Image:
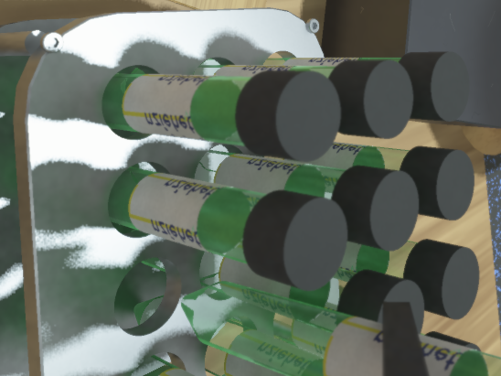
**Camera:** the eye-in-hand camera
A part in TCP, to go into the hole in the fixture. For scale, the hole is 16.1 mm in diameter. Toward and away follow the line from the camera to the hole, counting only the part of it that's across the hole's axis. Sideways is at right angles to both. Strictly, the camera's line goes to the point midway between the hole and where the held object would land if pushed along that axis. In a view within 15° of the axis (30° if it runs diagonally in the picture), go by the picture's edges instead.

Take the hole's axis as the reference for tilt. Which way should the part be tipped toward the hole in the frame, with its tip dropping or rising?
rising
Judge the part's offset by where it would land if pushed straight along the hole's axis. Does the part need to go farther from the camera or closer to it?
Closer to the camera, by 4.7 mm.
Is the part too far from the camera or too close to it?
Too far from the camera, by 4.7 mm.
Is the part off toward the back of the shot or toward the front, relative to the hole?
Toward the back
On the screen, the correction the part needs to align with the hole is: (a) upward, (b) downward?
(b) downward
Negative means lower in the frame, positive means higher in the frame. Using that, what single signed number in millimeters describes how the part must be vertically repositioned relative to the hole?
-1.7 mm
